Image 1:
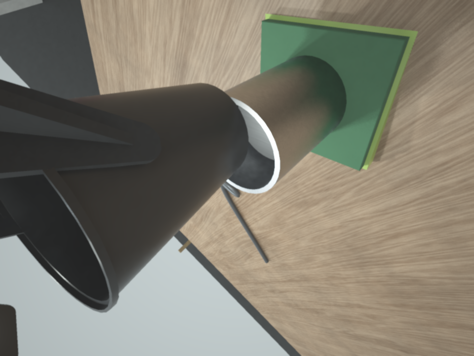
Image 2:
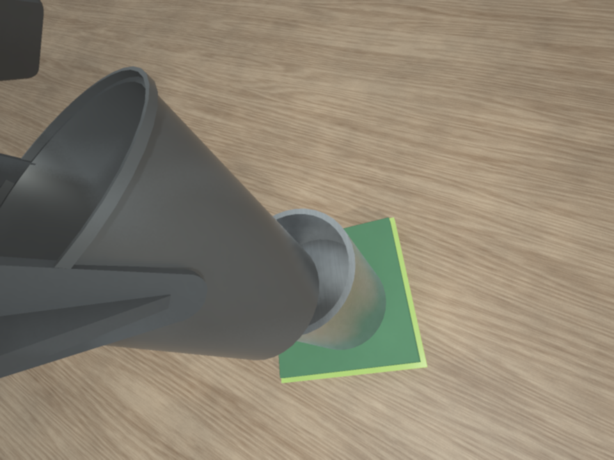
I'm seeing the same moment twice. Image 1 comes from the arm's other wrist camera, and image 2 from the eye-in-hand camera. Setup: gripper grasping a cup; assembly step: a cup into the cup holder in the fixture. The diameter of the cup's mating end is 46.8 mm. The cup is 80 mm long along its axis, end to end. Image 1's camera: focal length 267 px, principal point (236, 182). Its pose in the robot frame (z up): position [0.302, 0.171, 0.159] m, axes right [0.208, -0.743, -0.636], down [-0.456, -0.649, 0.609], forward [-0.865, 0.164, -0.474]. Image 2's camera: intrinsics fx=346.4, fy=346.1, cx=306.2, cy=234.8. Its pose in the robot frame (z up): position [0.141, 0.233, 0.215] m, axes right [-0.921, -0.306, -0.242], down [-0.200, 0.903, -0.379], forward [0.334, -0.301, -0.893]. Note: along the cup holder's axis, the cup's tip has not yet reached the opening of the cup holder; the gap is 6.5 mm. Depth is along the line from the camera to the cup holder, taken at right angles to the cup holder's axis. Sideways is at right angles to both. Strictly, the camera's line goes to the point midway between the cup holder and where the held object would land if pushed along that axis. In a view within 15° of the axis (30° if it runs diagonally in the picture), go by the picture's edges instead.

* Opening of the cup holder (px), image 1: (234, 148)
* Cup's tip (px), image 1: (207, 132)
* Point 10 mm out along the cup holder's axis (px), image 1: (221, 157)
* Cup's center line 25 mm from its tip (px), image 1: (172, 150)
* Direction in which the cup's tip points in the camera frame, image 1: [0.53, -0.45, 0.72]
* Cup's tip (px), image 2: (266, 296)
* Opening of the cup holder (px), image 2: (290, 268)
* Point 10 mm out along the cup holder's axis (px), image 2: (280, 261)
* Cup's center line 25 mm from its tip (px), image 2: (221, 274)
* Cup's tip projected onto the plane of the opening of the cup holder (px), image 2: (273, 300)
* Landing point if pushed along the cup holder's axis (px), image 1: (216, 127)

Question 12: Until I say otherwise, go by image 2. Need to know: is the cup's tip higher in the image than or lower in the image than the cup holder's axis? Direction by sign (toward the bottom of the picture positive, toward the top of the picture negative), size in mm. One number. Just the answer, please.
14.3

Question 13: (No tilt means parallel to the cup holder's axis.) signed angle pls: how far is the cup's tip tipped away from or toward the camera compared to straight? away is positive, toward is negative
-12°

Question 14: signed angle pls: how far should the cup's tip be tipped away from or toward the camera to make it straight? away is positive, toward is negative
+12°

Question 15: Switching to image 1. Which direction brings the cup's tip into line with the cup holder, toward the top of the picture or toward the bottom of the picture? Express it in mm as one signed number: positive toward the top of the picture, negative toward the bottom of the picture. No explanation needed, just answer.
-14.0

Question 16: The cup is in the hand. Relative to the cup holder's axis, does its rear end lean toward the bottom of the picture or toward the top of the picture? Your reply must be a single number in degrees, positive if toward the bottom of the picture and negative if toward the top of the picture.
-1

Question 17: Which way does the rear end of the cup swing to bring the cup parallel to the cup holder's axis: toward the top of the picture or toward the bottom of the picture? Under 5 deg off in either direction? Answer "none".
none
